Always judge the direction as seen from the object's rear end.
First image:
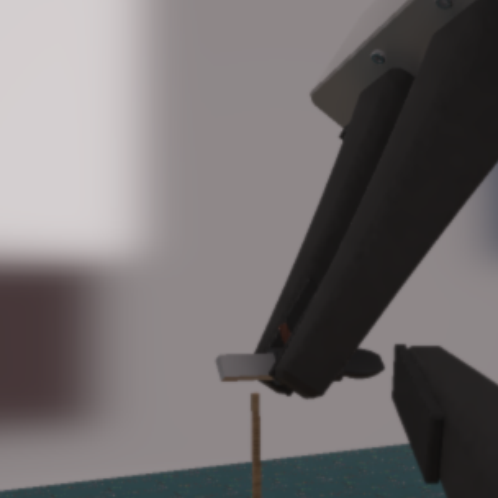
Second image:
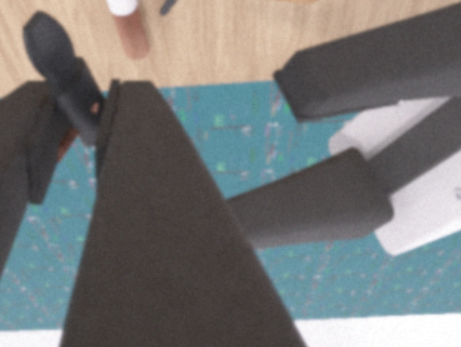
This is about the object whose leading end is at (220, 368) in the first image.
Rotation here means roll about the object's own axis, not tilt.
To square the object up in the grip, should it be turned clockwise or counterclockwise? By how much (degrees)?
30 degrees counterclockwise

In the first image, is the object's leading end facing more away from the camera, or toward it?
Toward

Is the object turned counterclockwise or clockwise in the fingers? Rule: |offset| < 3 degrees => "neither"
Clockwise
